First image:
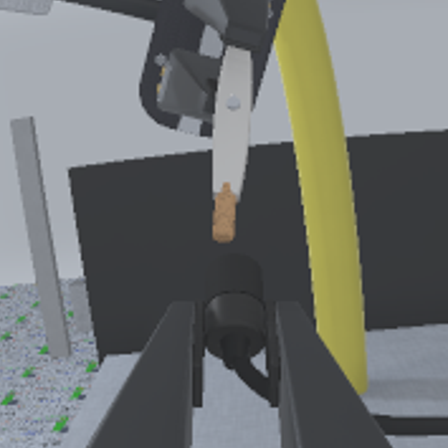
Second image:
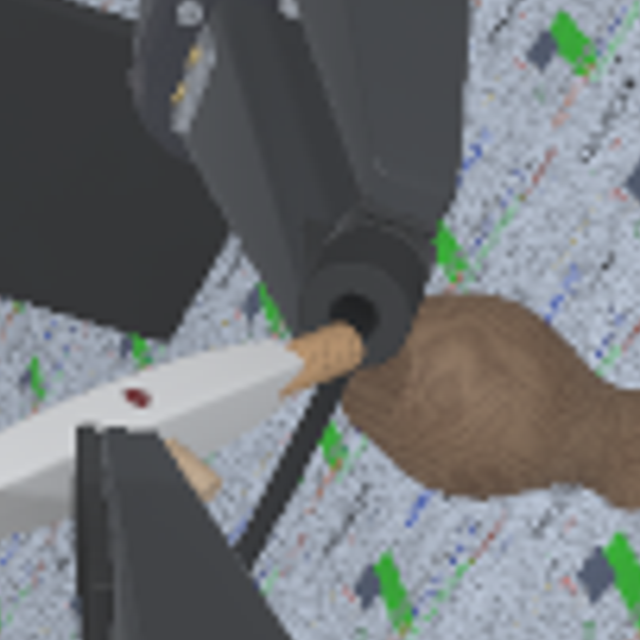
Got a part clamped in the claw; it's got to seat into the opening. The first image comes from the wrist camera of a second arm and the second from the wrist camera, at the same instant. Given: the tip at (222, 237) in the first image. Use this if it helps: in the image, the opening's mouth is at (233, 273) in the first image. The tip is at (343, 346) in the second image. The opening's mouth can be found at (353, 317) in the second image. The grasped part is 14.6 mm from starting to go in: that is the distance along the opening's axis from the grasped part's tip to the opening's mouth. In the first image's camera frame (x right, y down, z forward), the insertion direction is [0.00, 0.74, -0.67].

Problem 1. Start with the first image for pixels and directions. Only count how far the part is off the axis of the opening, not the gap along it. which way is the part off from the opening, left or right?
left
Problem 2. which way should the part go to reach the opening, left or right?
right
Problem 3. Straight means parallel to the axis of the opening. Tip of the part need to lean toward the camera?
Yes
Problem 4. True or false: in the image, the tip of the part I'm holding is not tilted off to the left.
False
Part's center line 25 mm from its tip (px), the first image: (229, 158)
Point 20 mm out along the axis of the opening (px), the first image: (233, 223)
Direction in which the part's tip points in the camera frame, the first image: [-0.08, 0.95, -0.29]
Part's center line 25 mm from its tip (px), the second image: (206, 402)
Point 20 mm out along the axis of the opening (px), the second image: (322, 383)
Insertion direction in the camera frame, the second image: [0.34, -0.49, 0.80]
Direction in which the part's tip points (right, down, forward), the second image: [0.71, -0.32, 0.62]
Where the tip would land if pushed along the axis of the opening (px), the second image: (365, 300)
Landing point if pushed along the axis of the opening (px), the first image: (222, 274)
